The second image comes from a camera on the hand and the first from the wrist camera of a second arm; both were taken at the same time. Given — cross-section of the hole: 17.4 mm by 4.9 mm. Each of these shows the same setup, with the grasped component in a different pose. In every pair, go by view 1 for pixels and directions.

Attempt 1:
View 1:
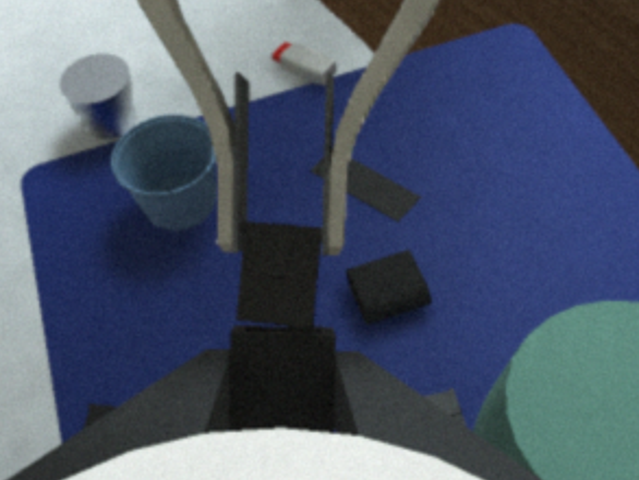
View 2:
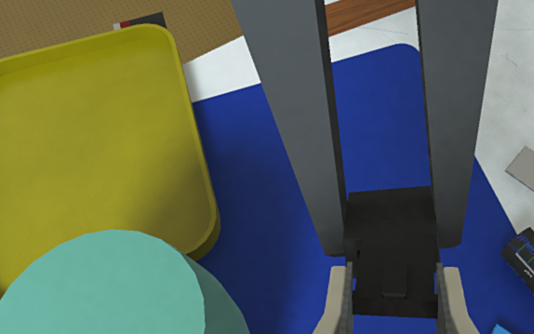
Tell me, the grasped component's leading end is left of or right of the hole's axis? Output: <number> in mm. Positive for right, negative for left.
-1.9
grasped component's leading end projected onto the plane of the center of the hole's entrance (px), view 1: [274, 334]

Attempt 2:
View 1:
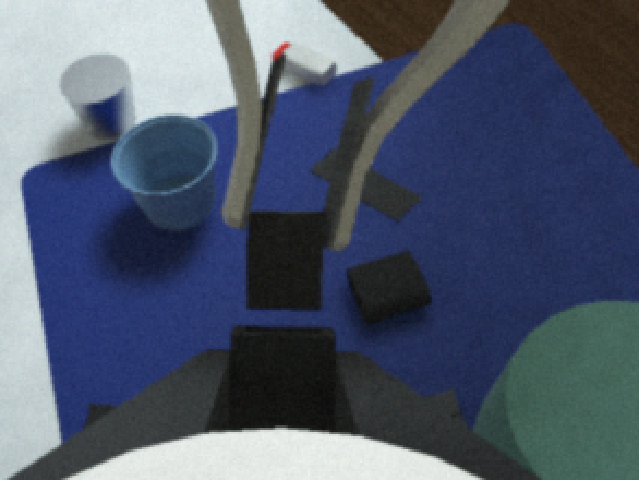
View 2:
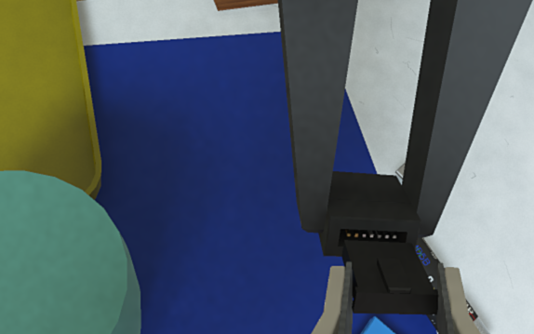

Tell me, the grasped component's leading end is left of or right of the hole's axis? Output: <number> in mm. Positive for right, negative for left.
0.0
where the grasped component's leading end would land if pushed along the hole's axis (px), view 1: [283, 329]
